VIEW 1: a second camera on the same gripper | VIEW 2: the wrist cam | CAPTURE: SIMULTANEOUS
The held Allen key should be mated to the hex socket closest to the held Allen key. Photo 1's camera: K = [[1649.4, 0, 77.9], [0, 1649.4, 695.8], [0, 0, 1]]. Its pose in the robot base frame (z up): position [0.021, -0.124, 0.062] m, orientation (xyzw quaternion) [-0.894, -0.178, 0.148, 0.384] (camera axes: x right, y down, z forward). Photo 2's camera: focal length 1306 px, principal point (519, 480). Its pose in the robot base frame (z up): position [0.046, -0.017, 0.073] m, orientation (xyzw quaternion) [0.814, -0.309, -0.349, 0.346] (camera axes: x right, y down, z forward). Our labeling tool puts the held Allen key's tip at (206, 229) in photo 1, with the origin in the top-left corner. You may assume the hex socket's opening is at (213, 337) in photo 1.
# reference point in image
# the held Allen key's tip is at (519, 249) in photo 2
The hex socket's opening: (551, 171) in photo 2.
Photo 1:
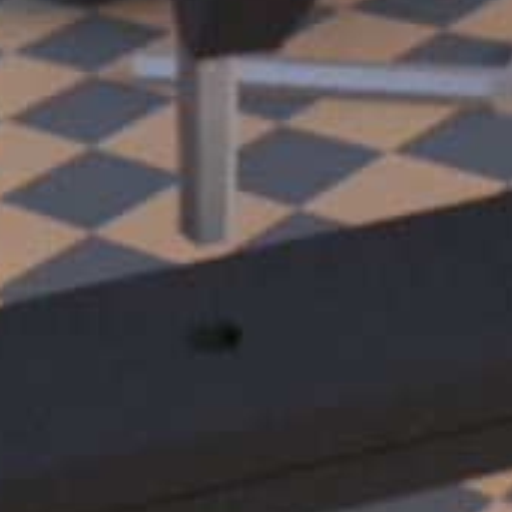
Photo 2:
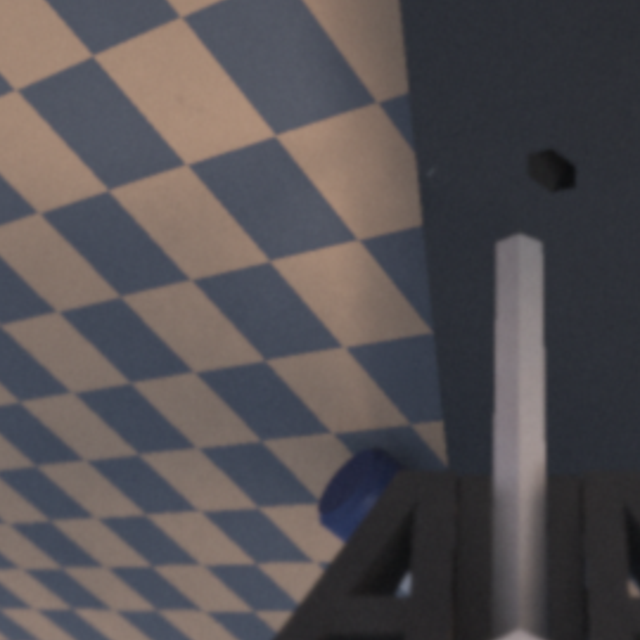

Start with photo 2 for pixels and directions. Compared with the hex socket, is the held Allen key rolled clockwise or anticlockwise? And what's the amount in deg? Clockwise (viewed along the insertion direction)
1 degree clockwise
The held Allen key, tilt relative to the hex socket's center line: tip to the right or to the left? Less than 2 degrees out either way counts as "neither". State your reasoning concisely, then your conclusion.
Tip at (519, 249)
20 mm back along its center line: (519, 502)
If it were straight, that would be at (399, 481)
The difference has a component of 115.2 px to the right
At about 16.92 px/mm, that's 115.2 / 16.92 = 6.8 mm
Its back end leans asin(6.8 / 20) = 20° that way, so its tip points to the left
Answer: Left
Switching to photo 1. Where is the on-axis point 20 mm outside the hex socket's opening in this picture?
(187, 26)
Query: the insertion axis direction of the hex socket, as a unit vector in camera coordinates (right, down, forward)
[0.13, 0.74, 0.66]
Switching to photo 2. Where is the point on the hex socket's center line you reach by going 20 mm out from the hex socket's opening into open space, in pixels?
(442, 381)
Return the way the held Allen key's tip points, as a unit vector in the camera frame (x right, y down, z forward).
[0.00, -0.84, 0.54]
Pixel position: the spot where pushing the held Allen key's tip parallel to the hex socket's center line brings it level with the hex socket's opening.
(558, 173)
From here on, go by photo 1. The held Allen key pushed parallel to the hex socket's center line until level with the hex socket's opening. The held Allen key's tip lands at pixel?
(215, 341)
